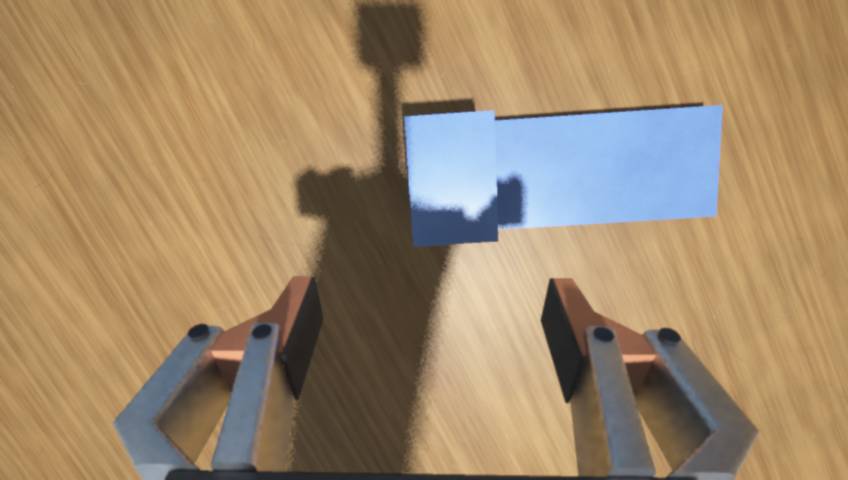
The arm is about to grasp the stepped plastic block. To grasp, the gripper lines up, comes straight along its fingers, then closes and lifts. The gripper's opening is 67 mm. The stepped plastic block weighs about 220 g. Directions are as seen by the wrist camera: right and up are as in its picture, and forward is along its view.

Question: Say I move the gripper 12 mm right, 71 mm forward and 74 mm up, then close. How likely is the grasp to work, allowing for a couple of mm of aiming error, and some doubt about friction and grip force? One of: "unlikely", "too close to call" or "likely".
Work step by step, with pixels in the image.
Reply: Open fingertips: [383, 120] and [524, 120]
Their height above the table: 43 mm
Way in: clear.
The fingers overlap it by 16 mm from their tips.
Width at the pads: 40 mm
Once gripped, the pads press on it head-on.
Weight: about 220 g
Center of mass: [521, 174]
The pads can hold that.
Answer: likely

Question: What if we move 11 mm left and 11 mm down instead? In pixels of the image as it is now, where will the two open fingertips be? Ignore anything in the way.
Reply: [283, 336] and [507, 338]

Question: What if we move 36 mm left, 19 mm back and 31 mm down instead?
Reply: [154, 432] and [420, 435]

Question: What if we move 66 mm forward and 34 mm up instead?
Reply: [356, 203] and [501, 203]

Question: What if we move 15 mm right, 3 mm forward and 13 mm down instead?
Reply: [369, 338] and [589, 340]
